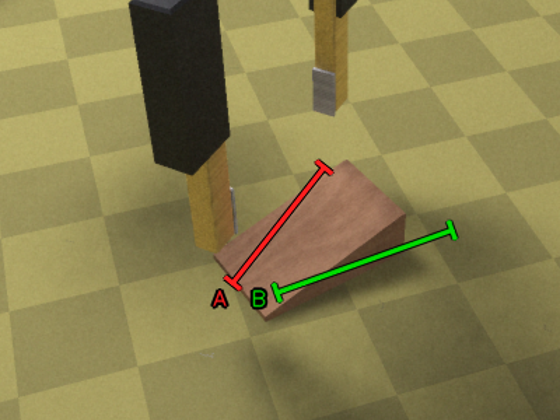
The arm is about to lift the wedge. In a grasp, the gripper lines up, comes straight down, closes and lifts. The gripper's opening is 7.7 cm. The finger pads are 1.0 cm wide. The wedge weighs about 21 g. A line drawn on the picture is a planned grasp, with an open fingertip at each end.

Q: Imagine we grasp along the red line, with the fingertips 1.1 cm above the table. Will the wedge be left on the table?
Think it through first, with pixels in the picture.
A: Open fingertips: (232, 283) and (324, 167)
Way in: clear.
The fingers overlap it by 0.7 cm from their tips.
They meet a corner or a slope.
That's too steep for friction to hold.
Answer: Yes
